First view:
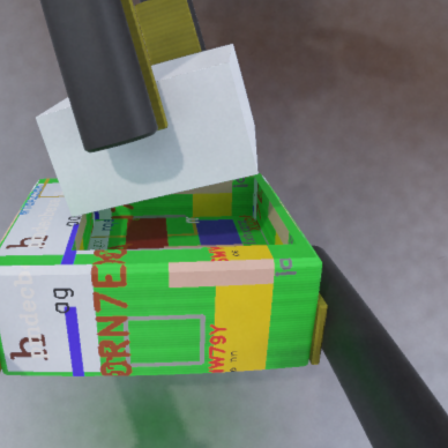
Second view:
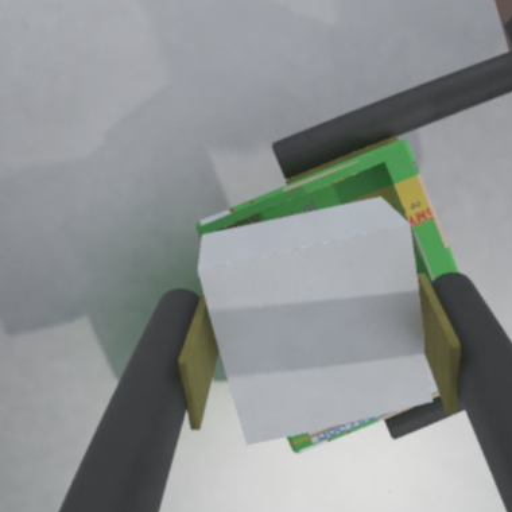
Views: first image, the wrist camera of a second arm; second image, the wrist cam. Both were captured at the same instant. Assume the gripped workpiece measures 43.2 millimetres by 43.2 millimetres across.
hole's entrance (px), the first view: [178, 207]
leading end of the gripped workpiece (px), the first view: [173, 165]
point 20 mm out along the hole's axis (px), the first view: [178, 127]
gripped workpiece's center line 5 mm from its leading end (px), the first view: [168, 147]
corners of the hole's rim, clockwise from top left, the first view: [92, 180], [254, 176], [296, 243], [71, 250]
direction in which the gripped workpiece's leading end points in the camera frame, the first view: [0.28, 0.89, 0.35]
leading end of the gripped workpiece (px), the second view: [308, 298]
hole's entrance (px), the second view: [335, 279]
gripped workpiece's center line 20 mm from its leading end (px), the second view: [321, 333]
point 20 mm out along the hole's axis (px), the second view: [343, 288]
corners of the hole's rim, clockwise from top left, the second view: [216, 229], [384, 161], [449, 325], [286, 394]
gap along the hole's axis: 8.4 mm
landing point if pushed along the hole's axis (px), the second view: [307, 294]
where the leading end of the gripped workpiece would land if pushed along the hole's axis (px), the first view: [173, 196]

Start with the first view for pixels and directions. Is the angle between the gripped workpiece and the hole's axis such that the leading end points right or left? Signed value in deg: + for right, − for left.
16

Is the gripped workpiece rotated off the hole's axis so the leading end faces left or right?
right

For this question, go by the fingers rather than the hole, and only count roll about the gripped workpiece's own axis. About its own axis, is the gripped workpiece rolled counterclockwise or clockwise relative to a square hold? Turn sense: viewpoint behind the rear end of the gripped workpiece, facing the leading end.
counterclockwise

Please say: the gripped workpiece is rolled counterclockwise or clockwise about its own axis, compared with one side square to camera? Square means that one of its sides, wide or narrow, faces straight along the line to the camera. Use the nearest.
clockwise

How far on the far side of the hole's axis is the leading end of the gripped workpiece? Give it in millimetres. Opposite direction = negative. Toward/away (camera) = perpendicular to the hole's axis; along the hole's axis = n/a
8.1

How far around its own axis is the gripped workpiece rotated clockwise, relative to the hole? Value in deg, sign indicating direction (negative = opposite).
10

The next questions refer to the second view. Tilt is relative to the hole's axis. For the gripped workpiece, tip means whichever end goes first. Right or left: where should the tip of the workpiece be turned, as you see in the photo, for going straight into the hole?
right
